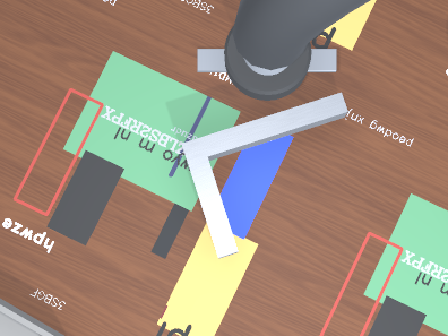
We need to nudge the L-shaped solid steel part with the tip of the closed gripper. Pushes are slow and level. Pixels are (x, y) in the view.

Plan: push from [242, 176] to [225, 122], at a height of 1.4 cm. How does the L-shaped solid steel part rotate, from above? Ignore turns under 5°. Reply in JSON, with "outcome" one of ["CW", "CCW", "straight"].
{"outcome": "CW"}
